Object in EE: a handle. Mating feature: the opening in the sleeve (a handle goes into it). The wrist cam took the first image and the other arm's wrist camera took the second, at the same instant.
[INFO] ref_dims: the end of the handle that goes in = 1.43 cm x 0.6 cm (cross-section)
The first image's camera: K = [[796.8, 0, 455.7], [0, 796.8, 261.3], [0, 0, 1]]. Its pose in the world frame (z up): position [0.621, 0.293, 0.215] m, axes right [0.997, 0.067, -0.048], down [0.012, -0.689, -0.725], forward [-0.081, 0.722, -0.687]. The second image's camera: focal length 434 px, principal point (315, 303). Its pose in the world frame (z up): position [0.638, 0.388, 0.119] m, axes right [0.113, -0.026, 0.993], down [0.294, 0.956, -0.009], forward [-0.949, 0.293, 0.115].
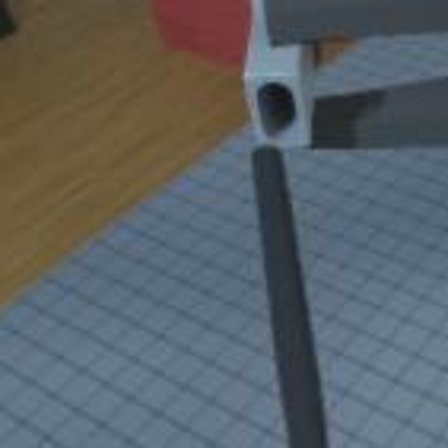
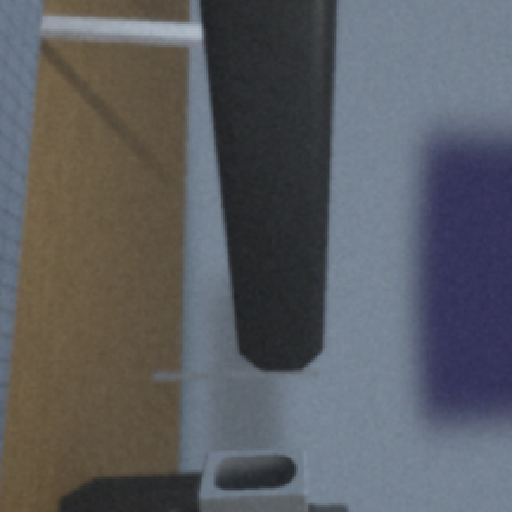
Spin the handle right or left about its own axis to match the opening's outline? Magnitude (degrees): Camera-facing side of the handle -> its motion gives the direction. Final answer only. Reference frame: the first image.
0 deg
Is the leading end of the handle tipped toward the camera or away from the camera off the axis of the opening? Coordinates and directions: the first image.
Away
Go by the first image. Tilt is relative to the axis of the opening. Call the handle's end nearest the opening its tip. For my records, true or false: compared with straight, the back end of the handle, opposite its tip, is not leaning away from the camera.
True
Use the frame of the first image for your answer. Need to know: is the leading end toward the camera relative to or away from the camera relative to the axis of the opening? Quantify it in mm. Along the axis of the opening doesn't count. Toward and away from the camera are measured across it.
Toward, 6.4 mm
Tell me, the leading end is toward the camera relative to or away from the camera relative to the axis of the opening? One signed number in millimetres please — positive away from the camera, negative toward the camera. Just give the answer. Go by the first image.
-6.4
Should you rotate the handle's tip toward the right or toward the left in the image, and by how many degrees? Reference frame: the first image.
Toward the right, 8°
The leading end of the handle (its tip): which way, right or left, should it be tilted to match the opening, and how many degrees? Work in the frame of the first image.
Right, 8°
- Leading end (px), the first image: (268, 161)
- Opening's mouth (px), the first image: (278, 113)
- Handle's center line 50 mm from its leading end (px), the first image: (295, 351)
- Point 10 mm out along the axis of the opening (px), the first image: (275, 140)
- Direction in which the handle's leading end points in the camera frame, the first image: [-0.25, -0.69, 0.68]
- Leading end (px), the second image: (281, 364)
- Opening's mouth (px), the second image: (254, 471)
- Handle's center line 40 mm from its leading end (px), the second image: (272, 114)
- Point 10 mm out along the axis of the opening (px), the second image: (250, 433)
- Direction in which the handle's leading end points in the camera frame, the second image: [-0.02, 0.82, 0.58]
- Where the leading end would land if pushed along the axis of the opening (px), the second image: (286, 472)
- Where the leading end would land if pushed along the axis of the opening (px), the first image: (276, 89)
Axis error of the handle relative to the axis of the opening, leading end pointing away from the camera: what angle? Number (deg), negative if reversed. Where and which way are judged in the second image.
9
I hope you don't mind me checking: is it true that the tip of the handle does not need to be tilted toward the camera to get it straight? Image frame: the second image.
No
